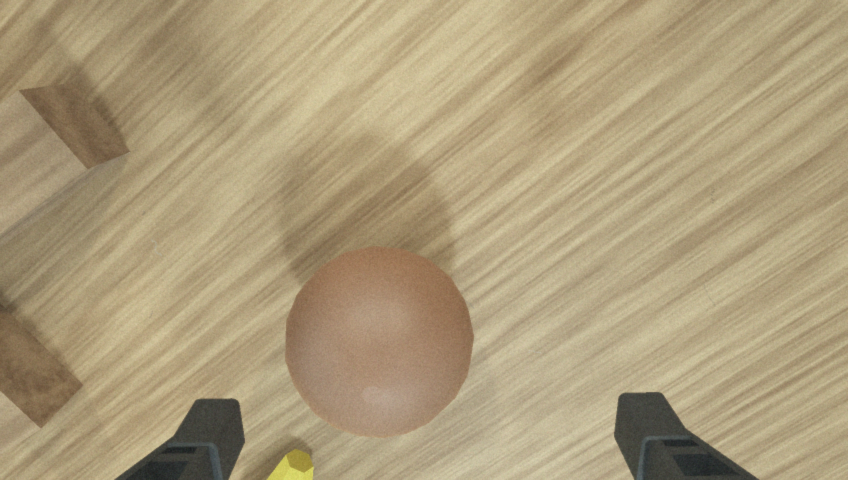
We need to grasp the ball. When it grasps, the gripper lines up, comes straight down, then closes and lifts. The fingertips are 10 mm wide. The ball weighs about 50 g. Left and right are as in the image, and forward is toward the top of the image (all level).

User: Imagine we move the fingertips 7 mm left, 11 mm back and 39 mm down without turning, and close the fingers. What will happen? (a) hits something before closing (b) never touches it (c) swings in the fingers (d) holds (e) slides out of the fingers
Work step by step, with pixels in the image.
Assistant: Open fingertips: [265, 365] and [545, 361]
Their height above the table: 30 mm
Way in: clear.
The fingers overlap it by 25 mm from their tips.
Width at the pads: 53 mm
Once gripped, the pads press on it about 15° from head-on.
Weight: about 50 g
Center of mass: [380, 339], 6 mm horizontally from the middle of where it's gripped
The pads can hold that.
Answer: d

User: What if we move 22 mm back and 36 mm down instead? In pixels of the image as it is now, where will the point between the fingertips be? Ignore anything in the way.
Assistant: [427, 402]

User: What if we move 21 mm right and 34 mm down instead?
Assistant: [501, 339]

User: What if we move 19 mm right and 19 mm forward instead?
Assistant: [520, 344]

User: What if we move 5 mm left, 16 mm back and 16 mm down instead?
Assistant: [409, 431]

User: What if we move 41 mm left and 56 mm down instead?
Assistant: [295, 304]
